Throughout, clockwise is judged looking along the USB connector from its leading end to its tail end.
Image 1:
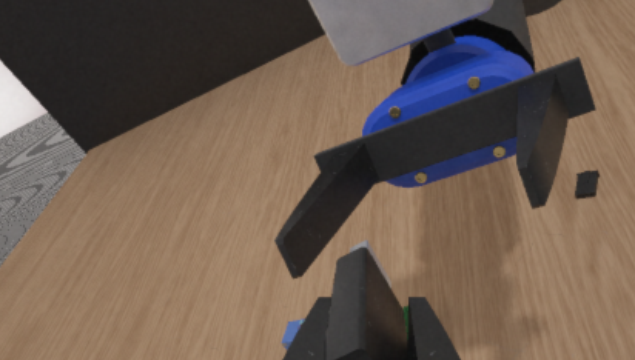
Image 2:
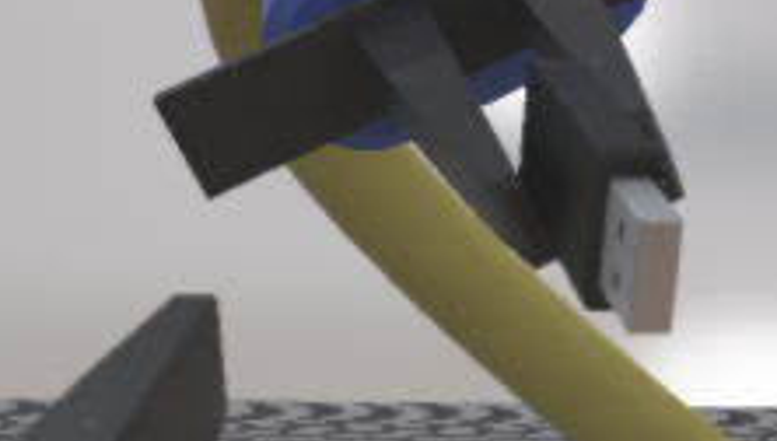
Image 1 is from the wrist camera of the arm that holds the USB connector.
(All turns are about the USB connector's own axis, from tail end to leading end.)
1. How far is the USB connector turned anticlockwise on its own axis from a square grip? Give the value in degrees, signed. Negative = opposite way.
-28

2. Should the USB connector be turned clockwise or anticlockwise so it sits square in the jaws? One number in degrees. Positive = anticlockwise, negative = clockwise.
28
